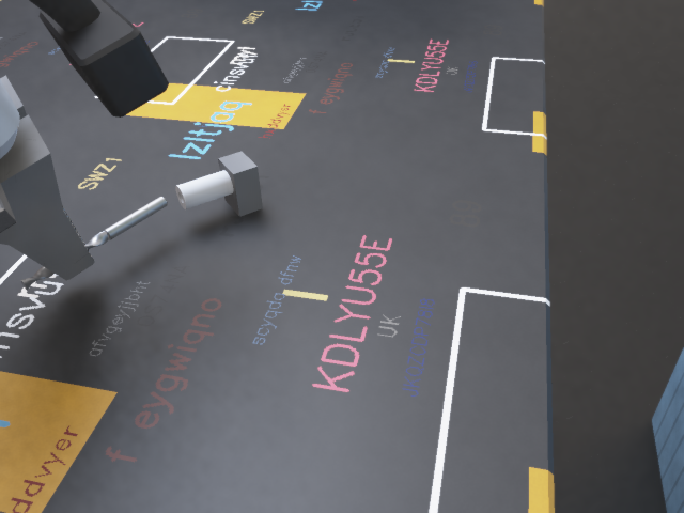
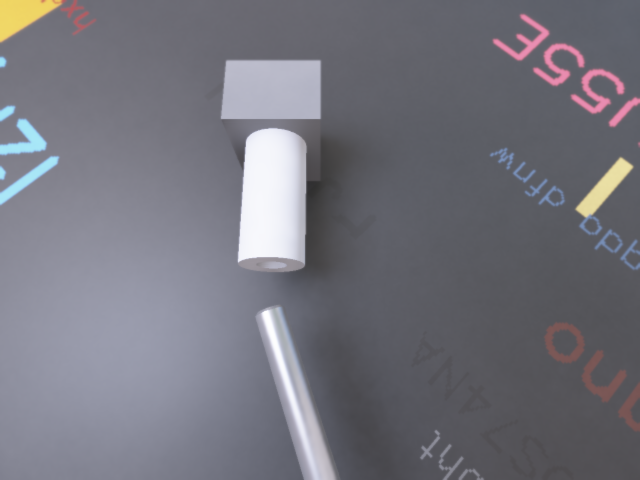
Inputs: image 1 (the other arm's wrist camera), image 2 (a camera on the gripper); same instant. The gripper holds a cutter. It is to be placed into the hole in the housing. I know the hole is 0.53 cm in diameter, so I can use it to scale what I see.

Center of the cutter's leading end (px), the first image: x=164, y=200
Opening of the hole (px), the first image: x=180, y=197
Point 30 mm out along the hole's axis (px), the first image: x=115, y=219
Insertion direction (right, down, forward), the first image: [0.84, -0.35, 0.40]
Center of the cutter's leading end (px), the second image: x=269, y=308
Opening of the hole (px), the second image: x=271, y=265
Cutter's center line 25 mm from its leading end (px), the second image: x=320, y=472
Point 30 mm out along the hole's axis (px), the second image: x=264, y=461
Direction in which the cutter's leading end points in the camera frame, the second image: [-0.33, -0.91, 0.26]
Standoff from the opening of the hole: 0.77 cm
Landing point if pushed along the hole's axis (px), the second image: x=271, y=263
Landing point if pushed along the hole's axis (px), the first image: x=180, y=195
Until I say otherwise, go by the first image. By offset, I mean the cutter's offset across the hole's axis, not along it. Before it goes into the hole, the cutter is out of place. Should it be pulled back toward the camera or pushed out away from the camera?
Pushed out
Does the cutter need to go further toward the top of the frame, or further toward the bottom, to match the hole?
Further toward the bottom
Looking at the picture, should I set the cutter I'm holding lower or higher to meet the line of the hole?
lower
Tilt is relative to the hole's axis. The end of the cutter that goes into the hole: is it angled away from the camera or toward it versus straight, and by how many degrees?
Away from the camera, 16°
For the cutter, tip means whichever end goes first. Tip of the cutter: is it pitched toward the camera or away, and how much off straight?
Away, 16°
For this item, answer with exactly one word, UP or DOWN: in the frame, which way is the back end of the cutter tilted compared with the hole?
DOWN
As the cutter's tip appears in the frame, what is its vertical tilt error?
Tip tilted up
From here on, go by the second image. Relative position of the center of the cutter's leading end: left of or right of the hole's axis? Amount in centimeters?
Left, 0.01 cm
